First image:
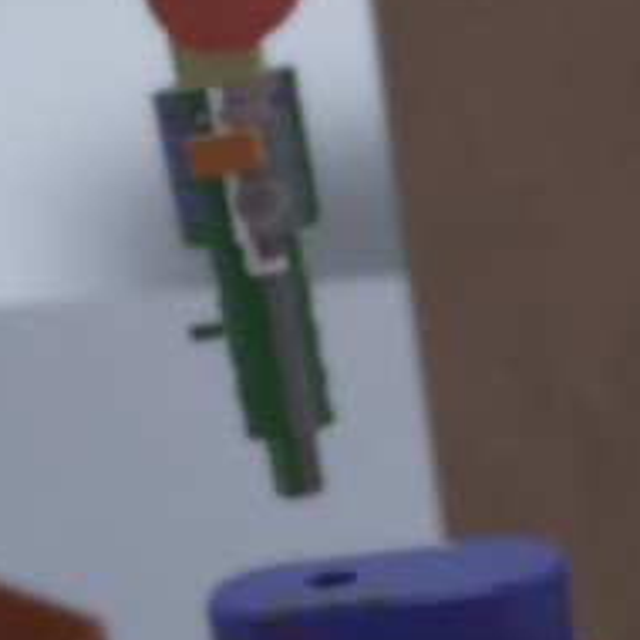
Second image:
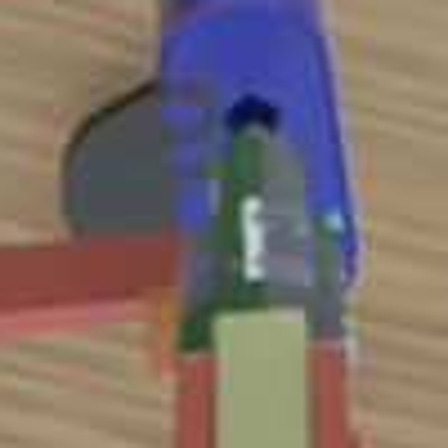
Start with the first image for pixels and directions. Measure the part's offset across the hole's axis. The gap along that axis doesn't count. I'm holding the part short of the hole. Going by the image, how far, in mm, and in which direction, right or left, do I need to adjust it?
1.4 mm, right
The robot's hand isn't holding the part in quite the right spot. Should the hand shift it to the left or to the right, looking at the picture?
It should shift it to the right.
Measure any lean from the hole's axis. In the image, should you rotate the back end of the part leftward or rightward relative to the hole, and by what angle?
Rightward, 3°
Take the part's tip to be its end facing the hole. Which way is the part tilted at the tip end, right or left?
Right
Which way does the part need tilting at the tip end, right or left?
Left
